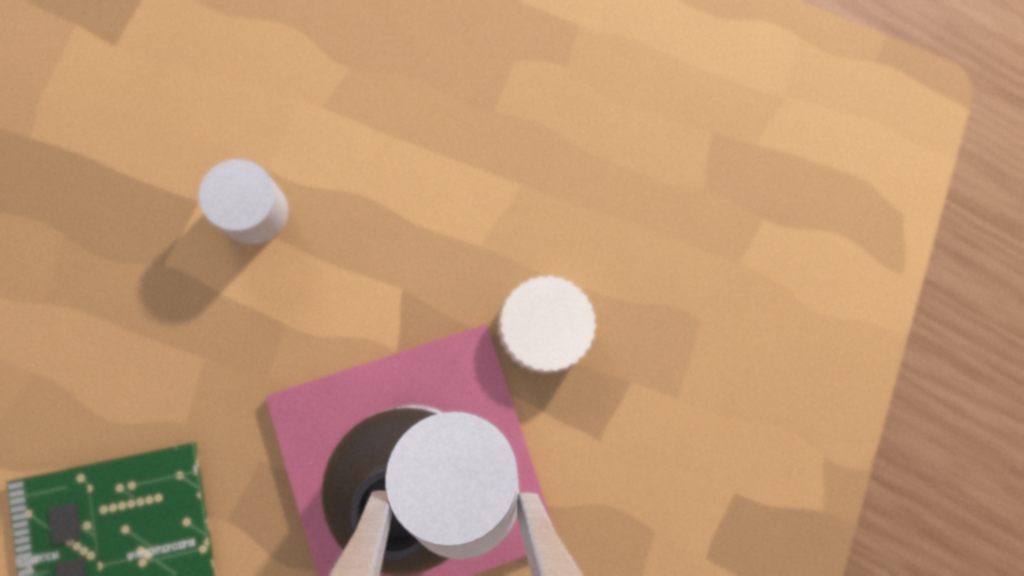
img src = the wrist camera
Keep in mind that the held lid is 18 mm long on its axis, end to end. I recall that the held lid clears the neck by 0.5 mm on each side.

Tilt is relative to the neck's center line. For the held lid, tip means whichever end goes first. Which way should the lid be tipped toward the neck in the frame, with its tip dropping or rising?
rising

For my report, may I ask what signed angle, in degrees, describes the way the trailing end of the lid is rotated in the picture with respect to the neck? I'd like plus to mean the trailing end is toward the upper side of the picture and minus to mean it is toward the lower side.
+17.4°

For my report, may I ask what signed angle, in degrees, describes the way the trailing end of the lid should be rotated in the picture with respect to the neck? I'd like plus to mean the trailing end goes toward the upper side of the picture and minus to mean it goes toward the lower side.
-17.4°

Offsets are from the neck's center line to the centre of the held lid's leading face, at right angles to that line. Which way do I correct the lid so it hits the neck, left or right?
left

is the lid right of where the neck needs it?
yes

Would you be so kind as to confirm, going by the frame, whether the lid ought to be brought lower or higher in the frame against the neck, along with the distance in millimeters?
Lower, 2.6 mm

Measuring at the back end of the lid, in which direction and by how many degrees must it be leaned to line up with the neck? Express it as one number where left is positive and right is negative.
-6.5°

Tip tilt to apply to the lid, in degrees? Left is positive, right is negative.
+6.5°
